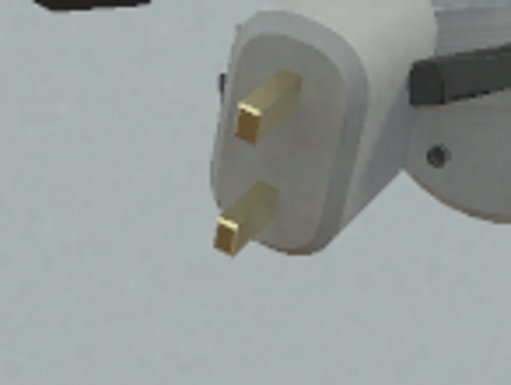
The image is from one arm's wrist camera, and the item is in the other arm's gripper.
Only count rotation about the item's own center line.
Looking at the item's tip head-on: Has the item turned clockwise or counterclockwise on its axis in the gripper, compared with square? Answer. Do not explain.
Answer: clockwise

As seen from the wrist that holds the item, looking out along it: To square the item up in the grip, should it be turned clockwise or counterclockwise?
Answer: clockwise

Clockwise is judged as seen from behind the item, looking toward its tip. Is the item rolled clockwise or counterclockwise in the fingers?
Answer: counterclockwise

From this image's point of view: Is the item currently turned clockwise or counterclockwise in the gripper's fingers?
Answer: clockwise
